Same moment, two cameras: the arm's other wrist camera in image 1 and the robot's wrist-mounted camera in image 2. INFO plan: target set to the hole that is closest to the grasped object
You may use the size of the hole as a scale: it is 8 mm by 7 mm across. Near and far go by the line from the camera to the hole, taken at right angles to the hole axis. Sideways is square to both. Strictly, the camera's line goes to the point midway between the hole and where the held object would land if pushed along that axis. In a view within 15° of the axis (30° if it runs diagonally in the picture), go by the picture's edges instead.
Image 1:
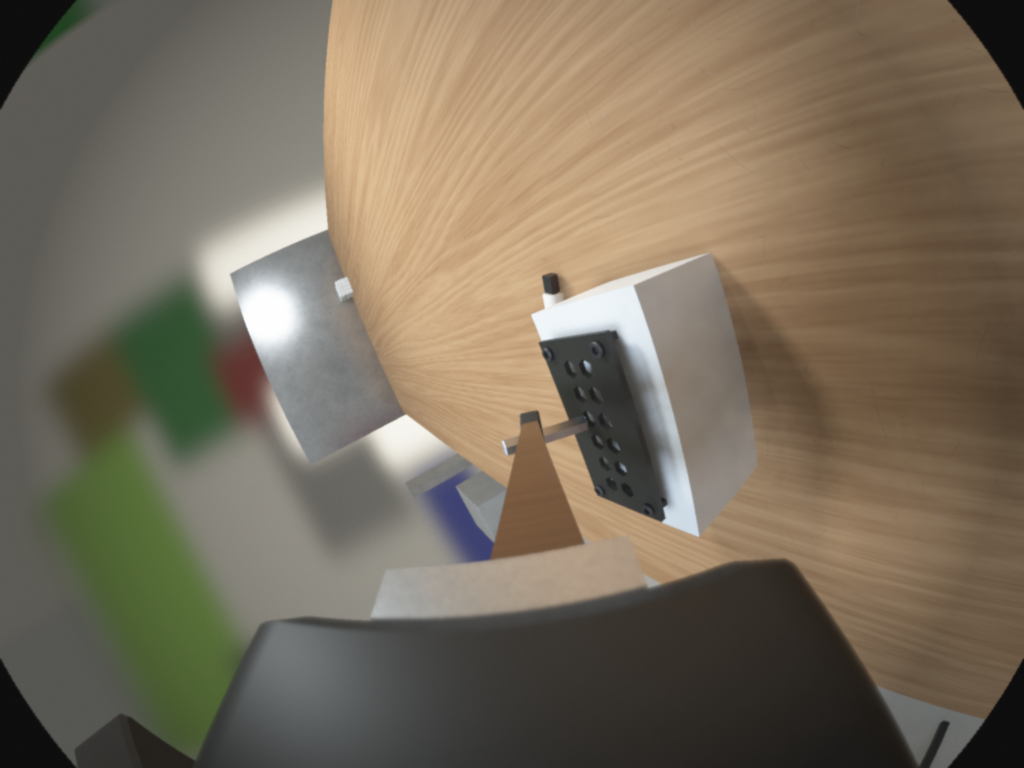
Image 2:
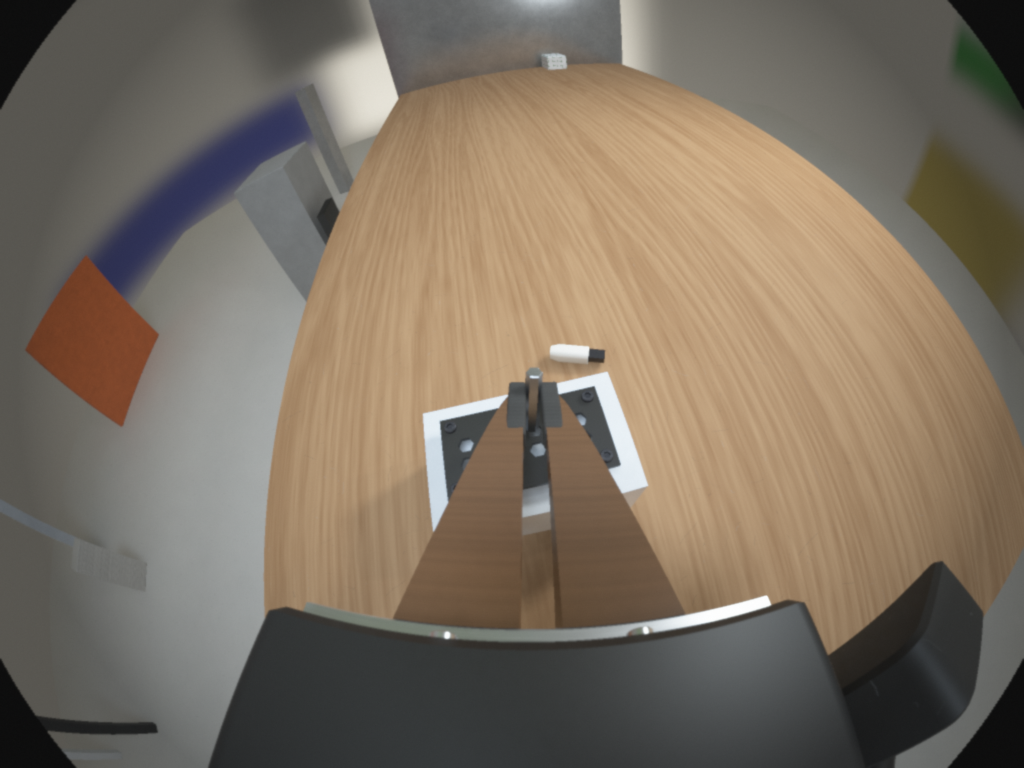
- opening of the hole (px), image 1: (588, 419)
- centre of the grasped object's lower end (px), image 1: (585, 422)
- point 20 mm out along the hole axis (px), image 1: (551, 443)
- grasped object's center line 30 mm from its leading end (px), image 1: (516, 444)
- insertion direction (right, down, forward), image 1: [0.82, -0.43, 0.38]
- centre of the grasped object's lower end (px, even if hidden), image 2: (531, 427)
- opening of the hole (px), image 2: (533, 429)
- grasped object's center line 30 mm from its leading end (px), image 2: (533, 381)
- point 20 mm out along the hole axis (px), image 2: (529, 410)
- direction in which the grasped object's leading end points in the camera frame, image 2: [0.01, 0.72, 0.69]
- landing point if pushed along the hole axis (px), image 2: (531, 428)
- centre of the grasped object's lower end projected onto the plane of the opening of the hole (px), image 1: (588, 420)

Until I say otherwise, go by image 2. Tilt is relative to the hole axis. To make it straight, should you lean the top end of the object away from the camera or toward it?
toward

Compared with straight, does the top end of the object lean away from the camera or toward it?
away

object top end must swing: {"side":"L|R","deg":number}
{"side":"L","deg":9}

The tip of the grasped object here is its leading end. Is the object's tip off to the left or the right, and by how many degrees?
The left, 9°

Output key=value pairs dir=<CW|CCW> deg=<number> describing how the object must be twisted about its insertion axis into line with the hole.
dir=CCW deg=11
